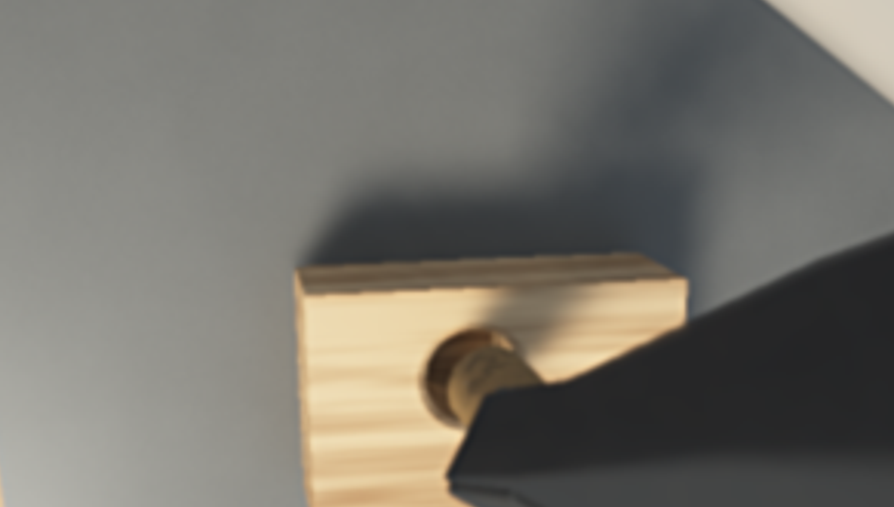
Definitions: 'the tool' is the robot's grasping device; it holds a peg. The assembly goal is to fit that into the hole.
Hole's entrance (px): (474, 378)
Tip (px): (490, 387)
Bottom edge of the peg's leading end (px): (489, 428)
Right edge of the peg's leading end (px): (531, 384)
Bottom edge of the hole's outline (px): (473, 424)
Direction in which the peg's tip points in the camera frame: [-0.22, -0.33, 0.92]
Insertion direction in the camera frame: [-0.18, -0.33, 0.93]
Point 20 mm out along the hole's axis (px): (501, 414)
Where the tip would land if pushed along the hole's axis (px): (478, 371)
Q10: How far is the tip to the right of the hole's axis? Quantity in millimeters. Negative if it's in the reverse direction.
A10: +0.7
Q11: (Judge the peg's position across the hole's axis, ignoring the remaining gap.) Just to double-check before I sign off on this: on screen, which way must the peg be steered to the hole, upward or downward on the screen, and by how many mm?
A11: Downward, 1.1 mm
